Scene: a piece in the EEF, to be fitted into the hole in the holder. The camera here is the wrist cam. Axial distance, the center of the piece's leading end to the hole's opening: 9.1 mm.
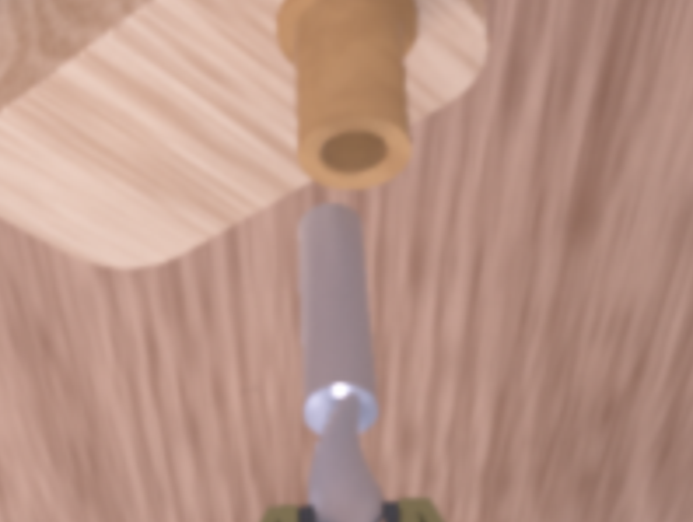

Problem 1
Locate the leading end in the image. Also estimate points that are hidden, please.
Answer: (330, 225)
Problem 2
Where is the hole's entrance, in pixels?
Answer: (354, 154)
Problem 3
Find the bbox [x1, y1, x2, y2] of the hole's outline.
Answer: [321, 133, 387, 175]
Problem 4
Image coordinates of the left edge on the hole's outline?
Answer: (321, 156)
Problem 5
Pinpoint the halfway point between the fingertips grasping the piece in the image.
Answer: (349, 514)
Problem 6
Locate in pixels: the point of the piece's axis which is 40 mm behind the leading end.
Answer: (345, 490)
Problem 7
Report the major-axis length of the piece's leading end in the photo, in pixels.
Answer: 52 px
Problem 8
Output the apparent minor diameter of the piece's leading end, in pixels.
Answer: 42 px
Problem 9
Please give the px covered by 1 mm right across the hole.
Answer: 8.8
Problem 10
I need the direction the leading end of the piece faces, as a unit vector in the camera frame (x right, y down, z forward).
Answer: [0.00, -0.75, 0.66]
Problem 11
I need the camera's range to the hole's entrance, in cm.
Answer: 16.7 cm
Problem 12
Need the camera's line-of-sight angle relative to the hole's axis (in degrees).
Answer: 52 deg
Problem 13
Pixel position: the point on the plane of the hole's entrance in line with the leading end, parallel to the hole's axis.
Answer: (327, 159)
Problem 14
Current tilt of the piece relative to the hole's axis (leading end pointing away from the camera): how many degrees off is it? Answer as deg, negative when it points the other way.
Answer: +17
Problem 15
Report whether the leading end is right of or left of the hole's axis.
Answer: left
